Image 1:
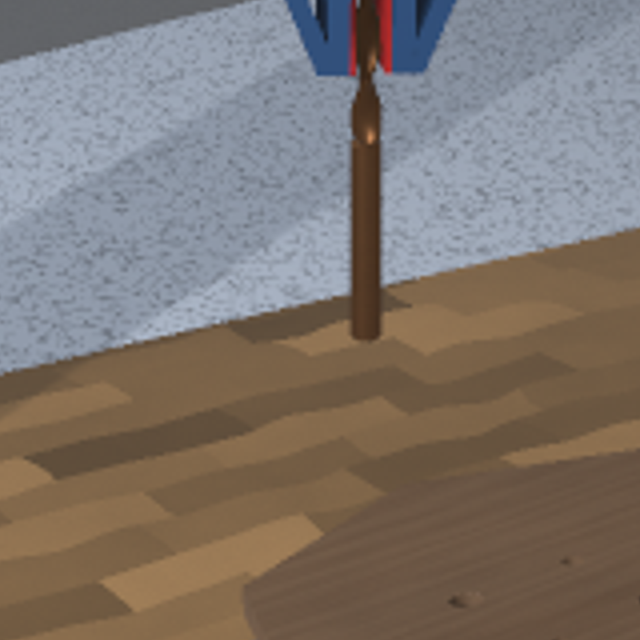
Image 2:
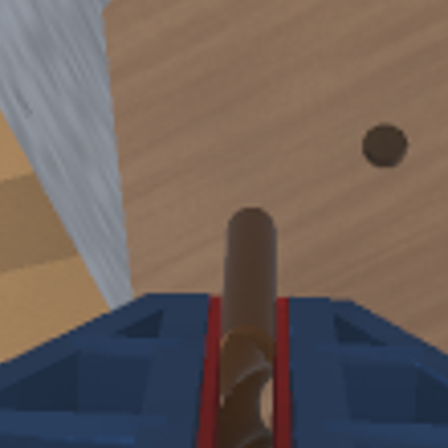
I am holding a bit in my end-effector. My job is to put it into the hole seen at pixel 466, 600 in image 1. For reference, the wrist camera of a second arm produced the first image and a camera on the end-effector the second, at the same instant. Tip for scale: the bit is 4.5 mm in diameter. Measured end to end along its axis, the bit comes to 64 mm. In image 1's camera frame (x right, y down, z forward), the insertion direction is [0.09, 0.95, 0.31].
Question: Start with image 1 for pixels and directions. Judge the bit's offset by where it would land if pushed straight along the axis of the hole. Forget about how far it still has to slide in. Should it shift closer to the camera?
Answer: No
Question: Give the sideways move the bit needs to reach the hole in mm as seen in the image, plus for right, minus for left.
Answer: +12.2 mm
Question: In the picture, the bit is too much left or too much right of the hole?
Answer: Too much left
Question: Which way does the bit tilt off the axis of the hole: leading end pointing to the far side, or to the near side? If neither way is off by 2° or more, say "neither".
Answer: Far side
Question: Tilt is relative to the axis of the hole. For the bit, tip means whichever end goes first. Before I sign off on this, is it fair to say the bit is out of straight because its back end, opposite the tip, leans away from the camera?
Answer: No
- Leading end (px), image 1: [365, 337]
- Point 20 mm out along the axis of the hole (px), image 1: [460, 472]
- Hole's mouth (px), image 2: [385, 146]
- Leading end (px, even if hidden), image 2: [251, 228]
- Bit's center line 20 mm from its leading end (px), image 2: [248, 311]
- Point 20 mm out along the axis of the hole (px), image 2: [385, 184]
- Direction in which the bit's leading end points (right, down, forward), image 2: [0.03, -0.31, 0.95]
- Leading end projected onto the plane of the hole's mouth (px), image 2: [277, 141]
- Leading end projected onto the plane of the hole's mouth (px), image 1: [384, 609]
